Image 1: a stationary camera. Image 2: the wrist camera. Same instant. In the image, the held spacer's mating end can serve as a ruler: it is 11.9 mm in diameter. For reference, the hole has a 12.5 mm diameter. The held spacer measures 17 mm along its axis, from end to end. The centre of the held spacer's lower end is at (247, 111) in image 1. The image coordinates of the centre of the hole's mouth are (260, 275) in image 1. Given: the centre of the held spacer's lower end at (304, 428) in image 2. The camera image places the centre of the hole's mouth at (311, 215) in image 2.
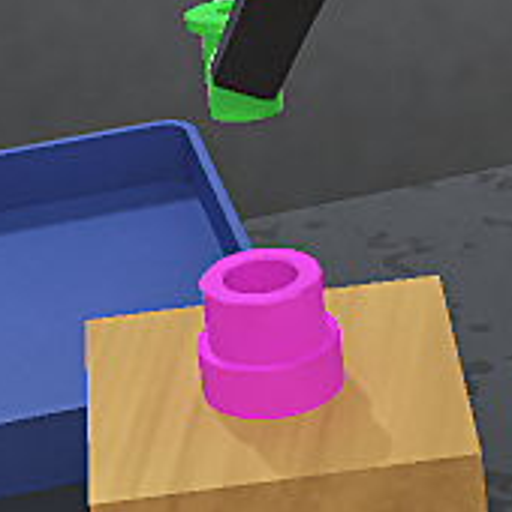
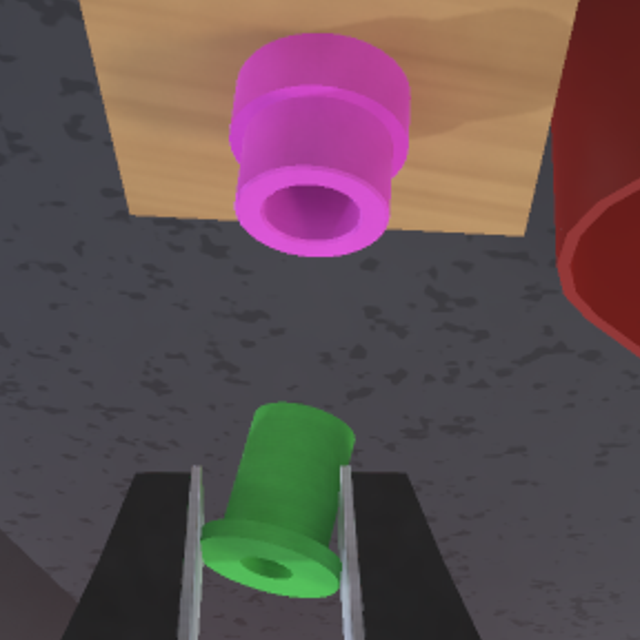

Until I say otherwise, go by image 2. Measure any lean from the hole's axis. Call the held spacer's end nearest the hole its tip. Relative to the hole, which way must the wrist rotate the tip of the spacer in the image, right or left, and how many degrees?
Left, 9.1 degrees
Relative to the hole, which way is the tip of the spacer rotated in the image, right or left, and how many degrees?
Right, 9.1 degrees
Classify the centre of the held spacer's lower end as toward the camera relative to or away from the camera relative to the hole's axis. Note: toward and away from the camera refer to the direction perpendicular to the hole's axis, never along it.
Toward
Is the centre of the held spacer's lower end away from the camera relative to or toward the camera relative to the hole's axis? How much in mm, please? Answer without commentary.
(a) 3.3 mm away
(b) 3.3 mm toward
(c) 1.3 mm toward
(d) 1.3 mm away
c
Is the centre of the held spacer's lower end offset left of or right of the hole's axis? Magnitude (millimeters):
Right, 1.5 mm
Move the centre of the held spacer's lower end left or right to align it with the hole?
Left
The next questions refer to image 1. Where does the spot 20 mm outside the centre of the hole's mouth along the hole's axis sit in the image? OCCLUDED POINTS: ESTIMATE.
(247, 167)
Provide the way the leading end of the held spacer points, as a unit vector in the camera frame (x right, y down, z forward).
[0.11, 0.97, 0.23]
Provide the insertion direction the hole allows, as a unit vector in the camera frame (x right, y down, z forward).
[0.09, 0.92, 0.39]
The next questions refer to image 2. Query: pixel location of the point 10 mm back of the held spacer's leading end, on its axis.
(282, 507)
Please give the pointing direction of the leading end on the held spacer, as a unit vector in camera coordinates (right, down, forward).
[0.25, -0.82, 0.52]
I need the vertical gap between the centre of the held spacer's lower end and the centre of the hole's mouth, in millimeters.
30.9 mm
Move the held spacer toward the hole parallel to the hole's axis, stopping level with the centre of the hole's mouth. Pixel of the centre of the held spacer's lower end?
(323, 211)
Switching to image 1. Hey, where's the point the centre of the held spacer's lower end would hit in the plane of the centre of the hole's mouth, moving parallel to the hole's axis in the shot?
(268, 278)
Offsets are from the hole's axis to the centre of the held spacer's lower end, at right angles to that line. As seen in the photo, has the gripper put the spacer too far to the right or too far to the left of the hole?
It has put it too far to the right.
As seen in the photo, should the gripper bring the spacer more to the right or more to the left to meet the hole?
It should bring it more to the left.
